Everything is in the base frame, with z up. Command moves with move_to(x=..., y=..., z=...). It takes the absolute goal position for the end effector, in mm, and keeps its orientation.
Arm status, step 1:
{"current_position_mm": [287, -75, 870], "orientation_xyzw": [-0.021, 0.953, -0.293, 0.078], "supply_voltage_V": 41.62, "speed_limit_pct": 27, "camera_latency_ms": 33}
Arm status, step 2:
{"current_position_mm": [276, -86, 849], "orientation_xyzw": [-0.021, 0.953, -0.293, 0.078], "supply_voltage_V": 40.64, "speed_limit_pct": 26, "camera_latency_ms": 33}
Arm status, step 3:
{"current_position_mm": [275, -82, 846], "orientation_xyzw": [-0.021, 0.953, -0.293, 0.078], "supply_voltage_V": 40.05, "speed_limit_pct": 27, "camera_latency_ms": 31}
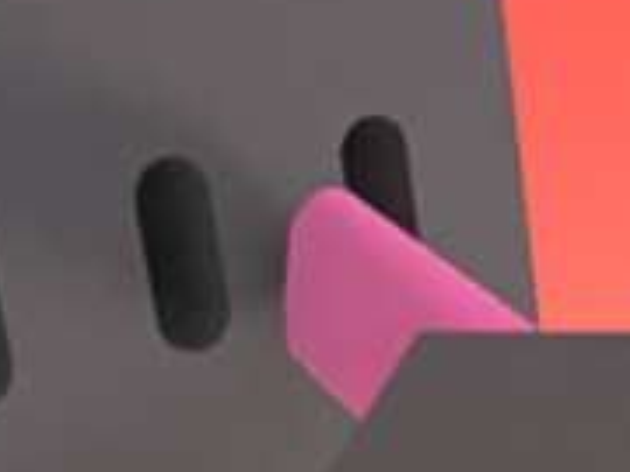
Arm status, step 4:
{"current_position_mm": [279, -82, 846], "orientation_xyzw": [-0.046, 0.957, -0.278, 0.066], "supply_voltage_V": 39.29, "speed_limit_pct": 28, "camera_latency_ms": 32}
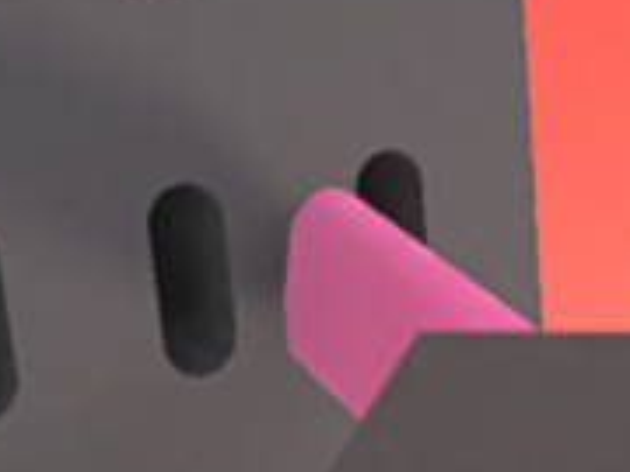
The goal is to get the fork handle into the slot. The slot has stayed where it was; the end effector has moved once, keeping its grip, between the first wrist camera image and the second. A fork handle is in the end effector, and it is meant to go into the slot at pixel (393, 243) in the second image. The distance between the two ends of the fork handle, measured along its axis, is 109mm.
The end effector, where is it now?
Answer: [279, -82, 846]
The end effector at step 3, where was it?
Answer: [275, -82, 846]
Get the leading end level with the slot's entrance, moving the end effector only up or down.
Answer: move_to(x=279, y=-82, z=844)
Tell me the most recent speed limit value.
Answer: 28%
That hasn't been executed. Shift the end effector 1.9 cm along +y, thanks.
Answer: move_to(x=279, y=-63, z=846)
